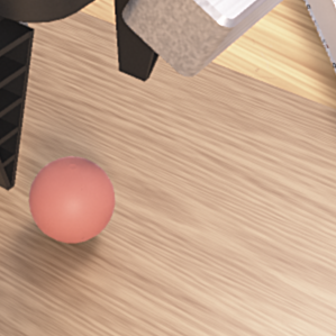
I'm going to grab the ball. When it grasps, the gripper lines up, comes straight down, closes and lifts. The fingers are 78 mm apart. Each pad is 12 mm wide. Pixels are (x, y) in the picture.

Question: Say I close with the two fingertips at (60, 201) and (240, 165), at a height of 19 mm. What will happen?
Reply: A finger hits the ball on the way in.
